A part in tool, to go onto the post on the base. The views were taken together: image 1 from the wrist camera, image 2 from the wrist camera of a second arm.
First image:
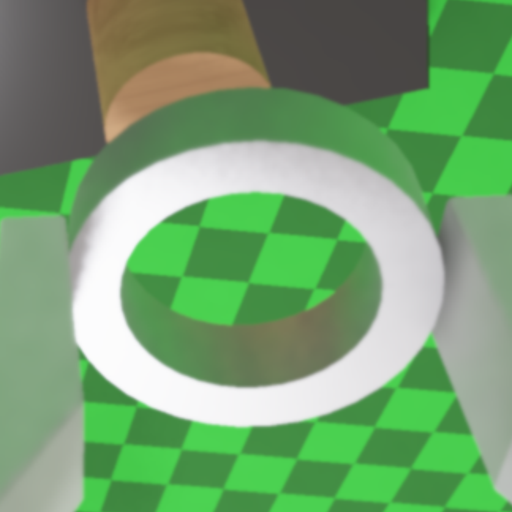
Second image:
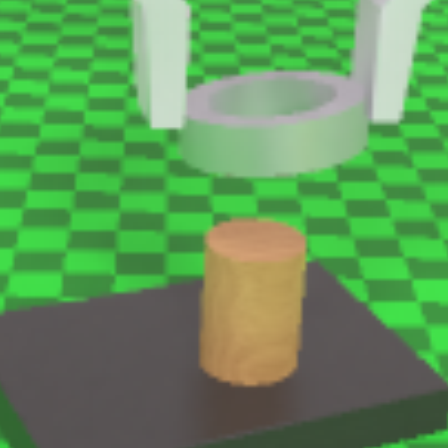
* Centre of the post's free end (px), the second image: (256, 240)
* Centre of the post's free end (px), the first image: (190, 123)
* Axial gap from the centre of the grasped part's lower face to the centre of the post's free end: 17.6 mm
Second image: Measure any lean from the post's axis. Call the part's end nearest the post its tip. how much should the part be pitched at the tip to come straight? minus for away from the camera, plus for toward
-3.4°
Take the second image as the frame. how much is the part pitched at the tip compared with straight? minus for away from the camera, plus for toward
+3.4°
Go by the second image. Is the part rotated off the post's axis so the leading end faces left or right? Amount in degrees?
Right, 8.1°
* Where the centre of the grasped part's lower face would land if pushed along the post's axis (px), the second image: (268, 238)
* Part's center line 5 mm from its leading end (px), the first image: (244, 267)
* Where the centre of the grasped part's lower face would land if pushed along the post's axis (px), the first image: (211, 120)
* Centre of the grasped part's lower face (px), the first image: (241, 234)
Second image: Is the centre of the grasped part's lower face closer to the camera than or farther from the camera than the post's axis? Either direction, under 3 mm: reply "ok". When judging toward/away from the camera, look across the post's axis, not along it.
ok
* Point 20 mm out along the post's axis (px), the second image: (263, 134)
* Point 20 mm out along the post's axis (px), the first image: (221, 254)
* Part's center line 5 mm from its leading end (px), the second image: (273, 119)
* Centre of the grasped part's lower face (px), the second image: (275, 146)
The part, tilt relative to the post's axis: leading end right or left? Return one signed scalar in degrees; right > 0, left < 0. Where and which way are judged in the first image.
5.3
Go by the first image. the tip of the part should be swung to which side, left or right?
left
